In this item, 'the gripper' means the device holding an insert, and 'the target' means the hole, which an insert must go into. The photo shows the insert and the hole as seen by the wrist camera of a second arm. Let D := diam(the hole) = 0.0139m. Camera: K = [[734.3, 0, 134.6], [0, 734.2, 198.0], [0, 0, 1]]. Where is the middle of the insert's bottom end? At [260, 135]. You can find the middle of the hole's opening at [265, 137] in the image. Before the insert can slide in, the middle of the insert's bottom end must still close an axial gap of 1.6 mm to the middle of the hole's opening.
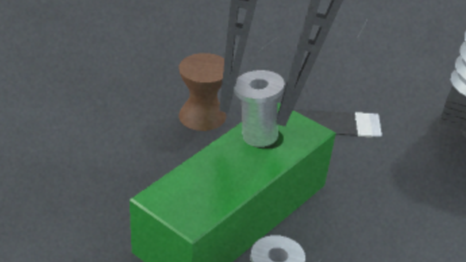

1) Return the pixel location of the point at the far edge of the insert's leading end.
[261, 125]

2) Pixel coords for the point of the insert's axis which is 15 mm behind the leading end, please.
[259, 102]

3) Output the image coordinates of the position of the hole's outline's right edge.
[283, 139]

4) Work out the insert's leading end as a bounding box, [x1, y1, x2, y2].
[242, 125, 277, 146]

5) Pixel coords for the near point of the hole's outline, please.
[263, 149]

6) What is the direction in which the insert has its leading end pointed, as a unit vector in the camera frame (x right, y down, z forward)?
[0.14, 0.73, 0.67]

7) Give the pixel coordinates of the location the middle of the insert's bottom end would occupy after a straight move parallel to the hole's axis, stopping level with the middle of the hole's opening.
[260, 138]

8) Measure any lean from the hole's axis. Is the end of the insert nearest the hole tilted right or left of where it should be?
right

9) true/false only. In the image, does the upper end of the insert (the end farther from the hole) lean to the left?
true

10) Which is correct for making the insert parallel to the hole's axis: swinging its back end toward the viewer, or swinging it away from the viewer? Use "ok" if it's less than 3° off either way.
ok
